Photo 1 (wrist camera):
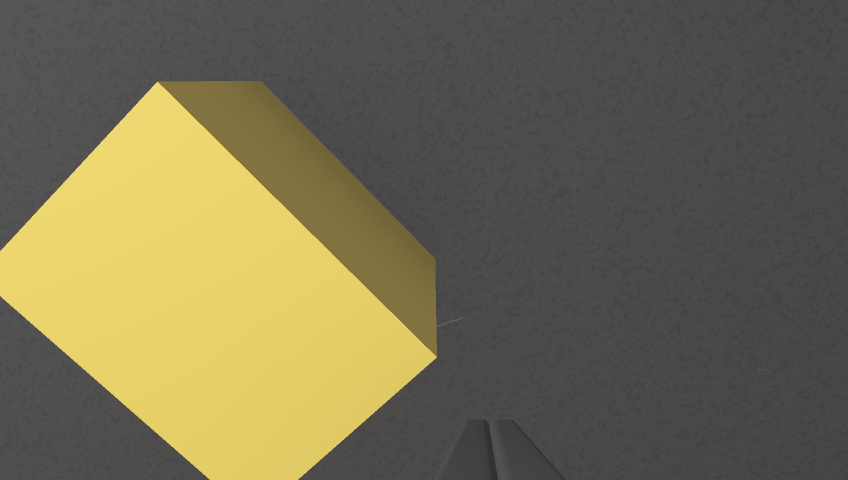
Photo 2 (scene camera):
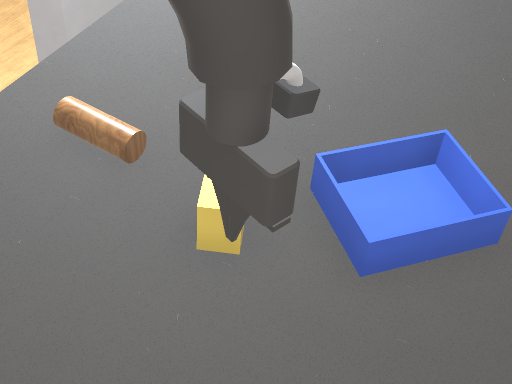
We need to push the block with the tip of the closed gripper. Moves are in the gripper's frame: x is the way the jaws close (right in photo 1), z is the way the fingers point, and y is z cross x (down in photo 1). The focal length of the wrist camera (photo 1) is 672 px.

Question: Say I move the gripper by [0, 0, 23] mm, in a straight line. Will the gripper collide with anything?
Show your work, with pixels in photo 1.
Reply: Path of the gripper's tip: [489, 432] to [480, 377]
Height above the table: 45 mm to 22 mm
Nothing is in the way.
Answer: No
